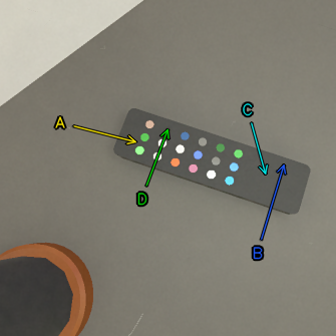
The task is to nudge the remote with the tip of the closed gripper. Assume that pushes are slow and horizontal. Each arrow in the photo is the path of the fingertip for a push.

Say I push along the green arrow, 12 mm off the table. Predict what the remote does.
It slides, and turns clockwise by about 30° (seen from above).
